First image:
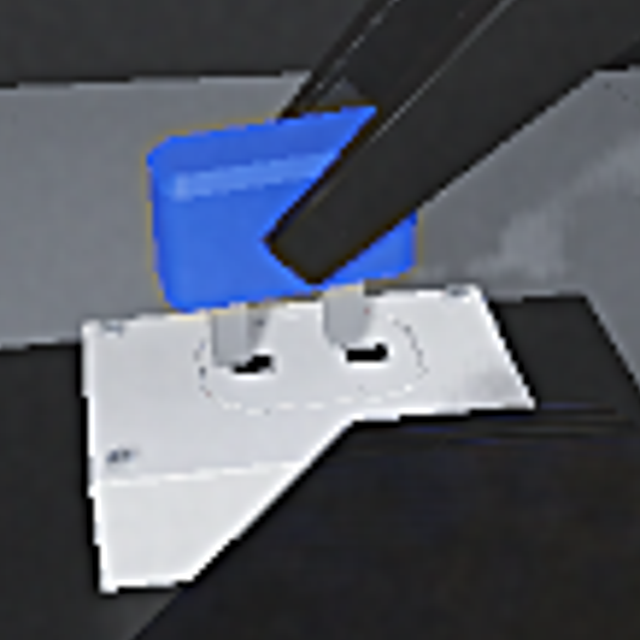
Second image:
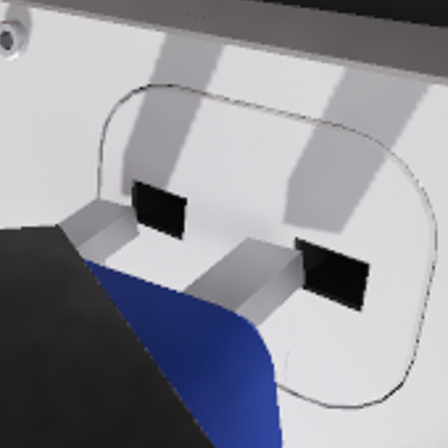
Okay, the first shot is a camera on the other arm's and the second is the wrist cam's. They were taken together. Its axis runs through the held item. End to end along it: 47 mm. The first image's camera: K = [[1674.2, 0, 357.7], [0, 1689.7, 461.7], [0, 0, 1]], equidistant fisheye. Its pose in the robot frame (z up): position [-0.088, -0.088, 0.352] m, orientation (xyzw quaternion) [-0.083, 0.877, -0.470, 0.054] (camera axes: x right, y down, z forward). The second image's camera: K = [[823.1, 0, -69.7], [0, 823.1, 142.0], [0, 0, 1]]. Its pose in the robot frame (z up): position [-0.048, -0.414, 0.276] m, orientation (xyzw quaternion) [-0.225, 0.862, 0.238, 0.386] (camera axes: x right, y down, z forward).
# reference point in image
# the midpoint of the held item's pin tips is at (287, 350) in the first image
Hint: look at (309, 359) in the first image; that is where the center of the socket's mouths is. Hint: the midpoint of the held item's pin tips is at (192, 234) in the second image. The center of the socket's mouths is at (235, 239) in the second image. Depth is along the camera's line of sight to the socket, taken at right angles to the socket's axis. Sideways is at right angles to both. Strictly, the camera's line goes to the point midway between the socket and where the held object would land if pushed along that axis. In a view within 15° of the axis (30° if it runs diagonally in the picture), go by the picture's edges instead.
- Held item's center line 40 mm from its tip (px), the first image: (283, 172)
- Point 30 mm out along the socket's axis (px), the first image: (304, 214)
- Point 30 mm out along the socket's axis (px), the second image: (62, 334)
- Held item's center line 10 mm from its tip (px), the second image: (139, 274)
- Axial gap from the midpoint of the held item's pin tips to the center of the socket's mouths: 2.4 mm
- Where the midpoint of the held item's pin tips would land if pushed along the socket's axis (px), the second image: (203, 228)
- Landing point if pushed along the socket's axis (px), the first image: (287, 361)
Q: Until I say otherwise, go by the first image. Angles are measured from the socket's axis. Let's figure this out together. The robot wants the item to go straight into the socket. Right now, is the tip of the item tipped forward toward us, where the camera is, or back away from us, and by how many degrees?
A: Back away from us, 10 degrees.
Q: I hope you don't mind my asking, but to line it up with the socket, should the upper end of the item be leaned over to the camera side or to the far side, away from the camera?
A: Far side
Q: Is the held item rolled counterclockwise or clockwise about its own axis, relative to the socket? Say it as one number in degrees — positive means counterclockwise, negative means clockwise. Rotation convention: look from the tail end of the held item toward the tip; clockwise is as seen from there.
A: 7
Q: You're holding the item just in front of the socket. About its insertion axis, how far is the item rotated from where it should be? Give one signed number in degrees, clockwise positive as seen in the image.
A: -7°
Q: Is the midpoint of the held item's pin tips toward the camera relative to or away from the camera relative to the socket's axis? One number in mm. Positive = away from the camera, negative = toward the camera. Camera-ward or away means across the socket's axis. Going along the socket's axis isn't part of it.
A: -0.6
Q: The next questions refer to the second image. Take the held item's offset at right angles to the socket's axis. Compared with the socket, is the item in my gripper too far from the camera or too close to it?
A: It's too far from the camera.
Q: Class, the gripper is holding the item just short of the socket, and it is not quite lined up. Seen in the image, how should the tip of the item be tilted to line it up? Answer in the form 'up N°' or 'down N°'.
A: down 7°
